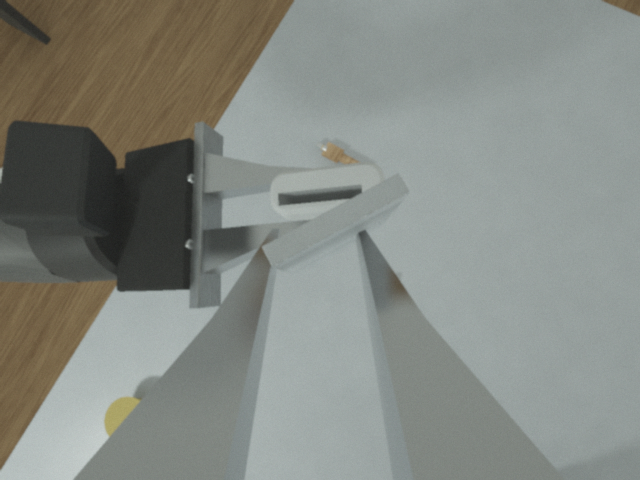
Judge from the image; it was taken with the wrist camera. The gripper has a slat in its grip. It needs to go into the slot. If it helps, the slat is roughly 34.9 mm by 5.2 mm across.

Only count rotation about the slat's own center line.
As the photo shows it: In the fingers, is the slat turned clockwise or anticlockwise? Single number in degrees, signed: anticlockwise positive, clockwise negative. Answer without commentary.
28
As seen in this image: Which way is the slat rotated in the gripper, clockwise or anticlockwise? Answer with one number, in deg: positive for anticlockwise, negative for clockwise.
28
